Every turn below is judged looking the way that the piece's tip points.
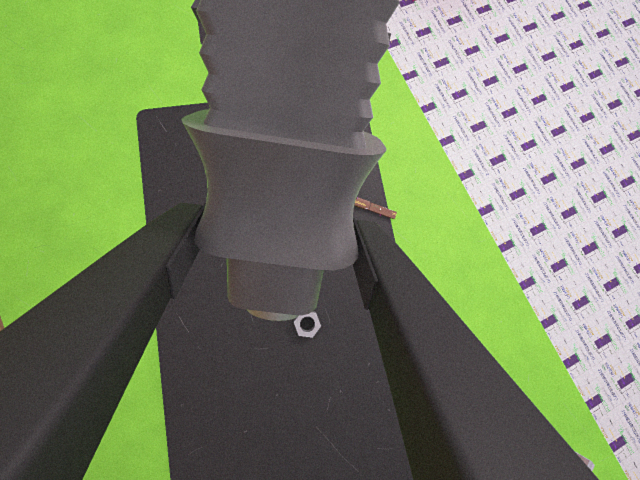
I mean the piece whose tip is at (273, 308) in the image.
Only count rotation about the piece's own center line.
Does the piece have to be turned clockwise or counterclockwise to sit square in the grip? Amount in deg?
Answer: counterclockwise, 4.9 degrees
